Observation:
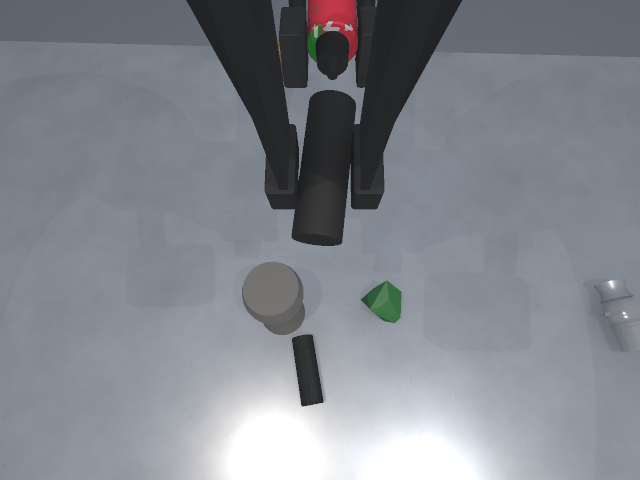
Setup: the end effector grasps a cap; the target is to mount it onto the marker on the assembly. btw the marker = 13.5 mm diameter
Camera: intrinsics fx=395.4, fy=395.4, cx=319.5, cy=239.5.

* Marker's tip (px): (332, 75)
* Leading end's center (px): (332, 103)
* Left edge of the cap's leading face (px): (309, 101)
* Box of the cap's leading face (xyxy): [309, 89, 356, 116]
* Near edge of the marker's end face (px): (332, 71)
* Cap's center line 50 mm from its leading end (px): (317, 232)
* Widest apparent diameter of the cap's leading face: 47 px
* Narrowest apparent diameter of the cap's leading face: 26 px
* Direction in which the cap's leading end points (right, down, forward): [0.11, -0.97, 0.21]
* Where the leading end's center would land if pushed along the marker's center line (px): (332, 80)
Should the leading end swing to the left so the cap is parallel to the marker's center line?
Yes
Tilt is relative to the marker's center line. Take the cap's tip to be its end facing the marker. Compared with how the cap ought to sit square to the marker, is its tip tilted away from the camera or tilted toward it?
Toward it
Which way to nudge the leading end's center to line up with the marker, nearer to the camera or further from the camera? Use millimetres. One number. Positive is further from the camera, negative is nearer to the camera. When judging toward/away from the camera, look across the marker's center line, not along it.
-2.1
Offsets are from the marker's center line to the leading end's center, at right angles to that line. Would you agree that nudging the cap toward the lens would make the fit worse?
No
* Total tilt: 15 deg
